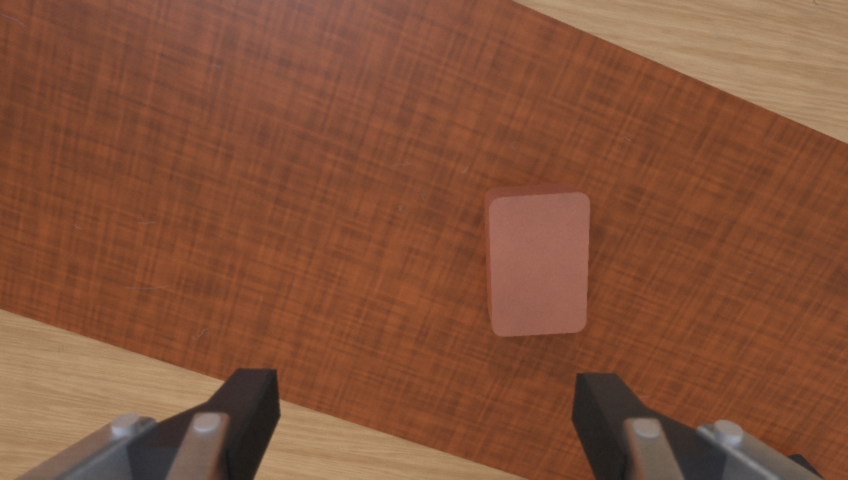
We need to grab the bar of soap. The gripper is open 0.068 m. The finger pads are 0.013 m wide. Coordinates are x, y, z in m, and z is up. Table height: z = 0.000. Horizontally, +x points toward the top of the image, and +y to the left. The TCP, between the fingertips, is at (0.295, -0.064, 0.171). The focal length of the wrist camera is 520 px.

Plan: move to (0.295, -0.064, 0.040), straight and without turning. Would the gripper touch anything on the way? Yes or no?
No

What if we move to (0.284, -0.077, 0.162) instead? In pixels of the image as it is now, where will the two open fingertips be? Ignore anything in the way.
(341, 407) and (609, 411)

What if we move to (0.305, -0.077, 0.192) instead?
(311, 411) and (676, 416)

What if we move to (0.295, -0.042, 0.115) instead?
(257, 292) and (460, 295)

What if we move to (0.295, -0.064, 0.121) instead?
(321, 301) and (532, 303)
